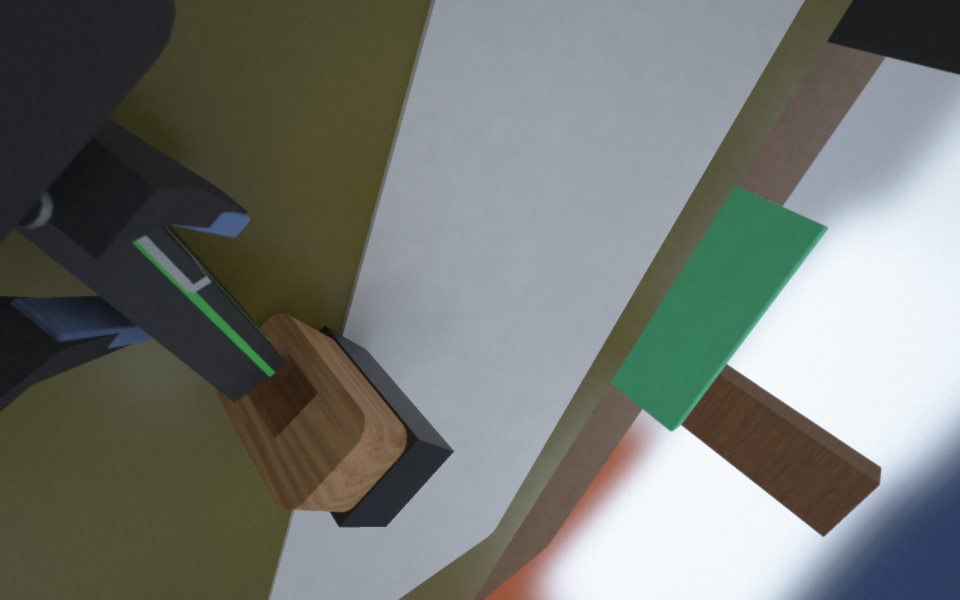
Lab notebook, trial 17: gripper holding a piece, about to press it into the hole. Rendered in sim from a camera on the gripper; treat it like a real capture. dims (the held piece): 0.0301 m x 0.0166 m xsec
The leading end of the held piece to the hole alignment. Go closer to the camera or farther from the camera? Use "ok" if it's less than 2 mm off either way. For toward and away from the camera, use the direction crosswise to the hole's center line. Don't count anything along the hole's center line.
closer
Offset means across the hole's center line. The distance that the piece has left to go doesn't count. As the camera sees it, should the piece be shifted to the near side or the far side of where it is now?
the near side
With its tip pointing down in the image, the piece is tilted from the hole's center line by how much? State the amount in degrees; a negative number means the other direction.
16
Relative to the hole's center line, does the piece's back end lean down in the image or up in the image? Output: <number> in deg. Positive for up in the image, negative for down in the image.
16
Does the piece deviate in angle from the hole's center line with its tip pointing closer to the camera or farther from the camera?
farther
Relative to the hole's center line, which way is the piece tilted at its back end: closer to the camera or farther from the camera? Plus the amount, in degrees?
closer, 7 deg
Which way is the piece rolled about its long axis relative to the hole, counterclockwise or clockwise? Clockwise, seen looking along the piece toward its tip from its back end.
counterclockwise
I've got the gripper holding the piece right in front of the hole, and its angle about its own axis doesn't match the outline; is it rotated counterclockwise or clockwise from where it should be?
It's rotated 2° counterclockwise from where it should be.
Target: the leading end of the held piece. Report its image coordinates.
(239, 351)
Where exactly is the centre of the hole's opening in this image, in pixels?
(274, 382)
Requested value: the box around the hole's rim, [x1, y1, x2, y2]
[234, 331, 318, 439]
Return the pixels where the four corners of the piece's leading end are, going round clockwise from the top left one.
(195, 340), (243, 307), (287, 364), (234, 403)
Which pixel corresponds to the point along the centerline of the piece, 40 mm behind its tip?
(146, 261)
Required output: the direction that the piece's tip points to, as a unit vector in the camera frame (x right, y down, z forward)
[0.13, 0.60, 0.79]
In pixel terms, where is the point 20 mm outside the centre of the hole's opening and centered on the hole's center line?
(223, 363)
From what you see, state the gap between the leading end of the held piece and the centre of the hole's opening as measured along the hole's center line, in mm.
14 mm
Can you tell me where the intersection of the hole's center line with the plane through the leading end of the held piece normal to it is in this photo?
(238, 369)
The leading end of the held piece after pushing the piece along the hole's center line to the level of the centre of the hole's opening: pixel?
(274, 365)
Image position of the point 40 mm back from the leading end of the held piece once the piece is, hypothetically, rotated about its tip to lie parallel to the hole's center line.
(100, 296)
